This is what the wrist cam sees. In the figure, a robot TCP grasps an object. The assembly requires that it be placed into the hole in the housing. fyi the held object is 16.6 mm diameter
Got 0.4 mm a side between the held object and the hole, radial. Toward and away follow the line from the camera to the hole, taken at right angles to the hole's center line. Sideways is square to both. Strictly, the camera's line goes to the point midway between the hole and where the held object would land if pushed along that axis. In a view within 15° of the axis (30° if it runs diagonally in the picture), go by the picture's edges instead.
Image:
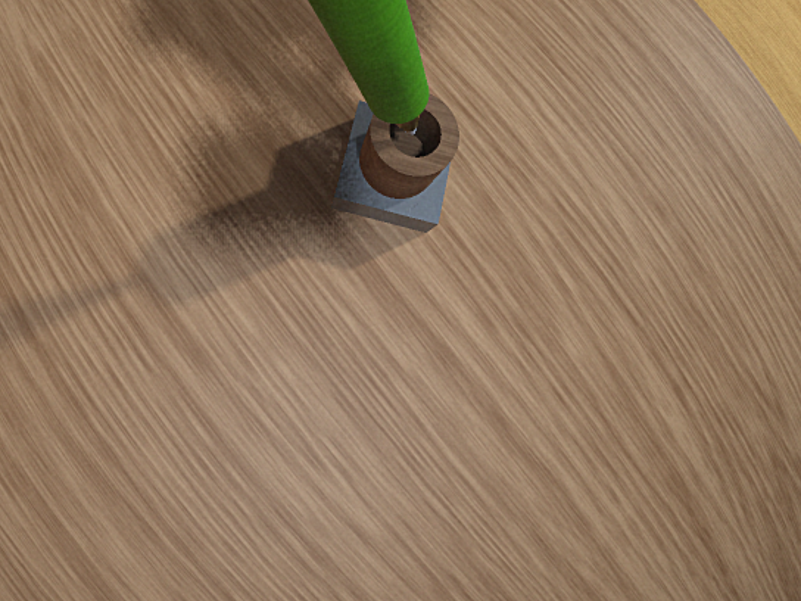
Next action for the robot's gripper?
Swing the object's rear end 15° to the right and 11° away from the viewer, pivoting on its leading end. Shift the object 0.7 mm to the right and 1.4 mm away from the viewer. Then slide it straight in.
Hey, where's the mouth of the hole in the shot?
(415, 131)
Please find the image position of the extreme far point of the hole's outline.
(427, 110)
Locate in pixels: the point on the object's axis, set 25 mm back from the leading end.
(401, 103)
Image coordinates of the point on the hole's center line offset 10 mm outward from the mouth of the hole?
(422, 120)
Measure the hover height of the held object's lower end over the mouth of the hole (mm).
1.4 mm
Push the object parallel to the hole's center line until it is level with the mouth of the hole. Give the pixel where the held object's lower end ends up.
(411, 133)
